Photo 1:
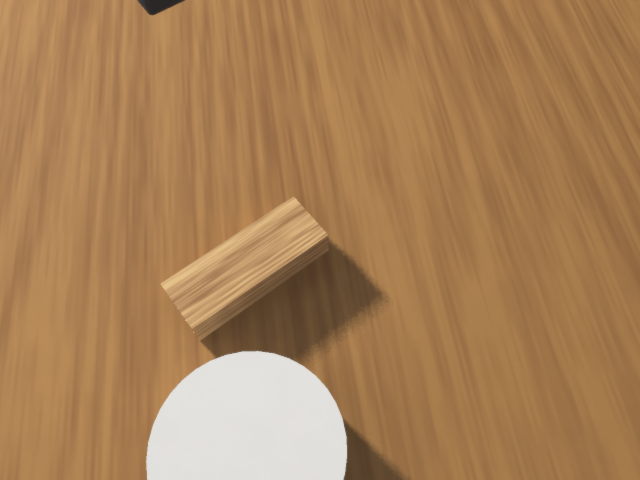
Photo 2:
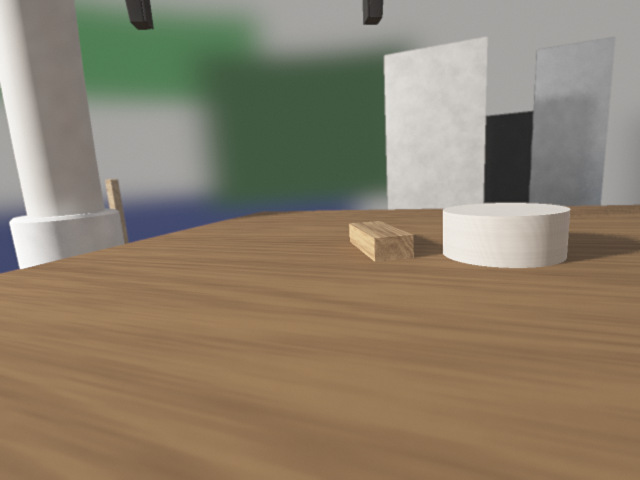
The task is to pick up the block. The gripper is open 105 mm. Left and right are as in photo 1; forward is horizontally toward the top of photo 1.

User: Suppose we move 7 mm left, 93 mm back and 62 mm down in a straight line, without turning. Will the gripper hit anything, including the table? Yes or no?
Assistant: No
